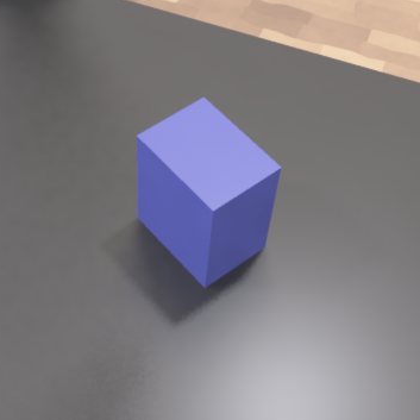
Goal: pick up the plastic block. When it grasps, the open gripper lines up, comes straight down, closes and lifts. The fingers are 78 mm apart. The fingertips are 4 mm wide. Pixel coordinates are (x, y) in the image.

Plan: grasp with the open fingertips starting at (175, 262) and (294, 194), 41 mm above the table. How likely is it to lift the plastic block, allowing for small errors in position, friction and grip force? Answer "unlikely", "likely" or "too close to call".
too close to call
